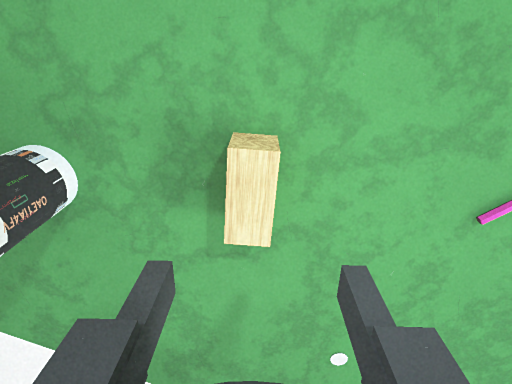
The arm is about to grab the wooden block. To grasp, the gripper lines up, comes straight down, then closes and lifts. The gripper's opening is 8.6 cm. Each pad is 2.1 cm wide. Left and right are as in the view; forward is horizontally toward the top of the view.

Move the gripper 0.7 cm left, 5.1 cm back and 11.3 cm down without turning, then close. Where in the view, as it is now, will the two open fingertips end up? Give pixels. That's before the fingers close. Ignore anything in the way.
(204, 241) and (297, 244)

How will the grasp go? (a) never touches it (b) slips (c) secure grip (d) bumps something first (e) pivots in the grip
a

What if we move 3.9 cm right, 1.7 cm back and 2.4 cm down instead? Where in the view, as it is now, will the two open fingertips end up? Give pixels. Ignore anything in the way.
(250, 274) and (391, 277)

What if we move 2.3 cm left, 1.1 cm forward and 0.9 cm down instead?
(132, 248) and (293, 252)

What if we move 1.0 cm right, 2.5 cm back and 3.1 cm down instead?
(205, 276) and (339, 280)

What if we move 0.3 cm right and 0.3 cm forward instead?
(179, 272) and (345, 276)

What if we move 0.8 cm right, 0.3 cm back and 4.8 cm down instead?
(205, 233) and (334, 236)

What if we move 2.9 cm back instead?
(179, 318) and (333, 322)
